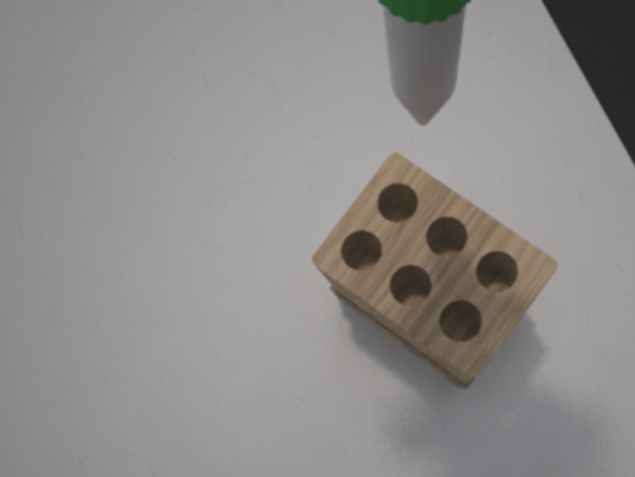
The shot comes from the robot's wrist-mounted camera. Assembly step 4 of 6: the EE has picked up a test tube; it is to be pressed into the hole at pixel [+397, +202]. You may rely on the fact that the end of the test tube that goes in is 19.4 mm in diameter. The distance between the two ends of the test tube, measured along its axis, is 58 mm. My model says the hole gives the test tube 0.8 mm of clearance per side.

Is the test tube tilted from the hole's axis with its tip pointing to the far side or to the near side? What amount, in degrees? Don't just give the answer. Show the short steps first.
Tip at x=423, y=118
30 mm back along its center line: x=423, y=41
If it were straight, that would be at x=420, y=32
The difference has a component of 8.5 px to the near side
At about 3.56 px/mm, that's 8.5 / 3.56 = 2.4 mm
Its back end leans asin(2.4 / 30) = 5° that way, so its tip points to the far side
=> far side, 5°

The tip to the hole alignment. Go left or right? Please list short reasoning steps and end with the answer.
Tip at x=423, y=118, hole at x=397, y=202
Gap along the axis ≈ 63.7 mm
Pushed straight in, it lands at x=425, y=211
Its miss has a component of 27.2 px right
Scale that way ≈ 1.97 px/mm
Offset = 27.2 / 1.97 = 13.8 mm
=> left

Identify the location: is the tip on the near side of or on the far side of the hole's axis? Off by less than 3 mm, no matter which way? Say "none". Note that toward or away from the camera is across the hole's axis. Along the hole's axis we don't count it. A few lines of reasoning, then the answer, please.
Tip at x=423, y=118, hole at x=397, y=202
Gap along the axis ≈ 63.7 mm
Pushed straight in, it lands at x=425, y=211
Its miss has a component of 12.4 px to the near side
Scale that way ≈ 1.89 px/mm
Offset = 12.4 / 1.89 = 6.6 mm
=> near side

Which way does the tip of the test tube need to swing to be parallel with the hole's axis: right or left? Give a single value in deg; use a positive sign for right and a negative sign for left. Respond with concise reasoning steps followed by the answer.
Tip at x=423, y=118
30 mm back along its center line: x=423, y=41
If it were straight, that would be at x=420, y=32
The difference has a component of 2.4 px right
At about 3.86 px/mm, that's 2.4 / 3.86 = 0.6 mm
Its back end leans asin(0.6 / 30) = 1° that way, so its tip points left
=> 1

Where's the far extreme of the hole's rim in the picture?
x=395, y=183

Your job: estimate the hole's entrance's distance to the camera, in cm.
21.0 cm
